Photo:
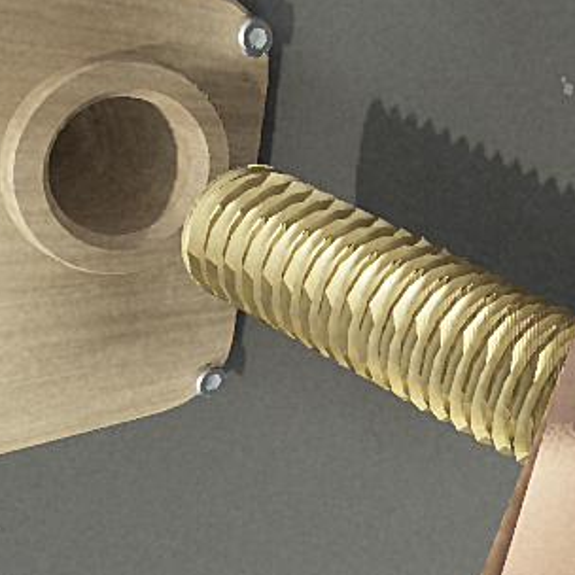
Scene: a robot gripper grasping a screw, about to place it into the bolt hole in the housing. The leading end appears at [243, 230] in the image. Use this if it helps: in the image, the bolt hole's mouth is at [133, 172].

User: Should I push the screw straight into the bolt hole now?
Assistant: Yes. It's lined up and straight, so push it straight in.
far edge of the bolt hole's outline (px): [188, 201]
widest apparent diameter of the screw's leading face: 132 px
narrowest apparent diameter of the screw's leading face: 105 px
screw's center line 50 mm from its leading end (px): [540, 383]
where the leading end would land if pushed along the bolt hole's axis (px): [131, 172]
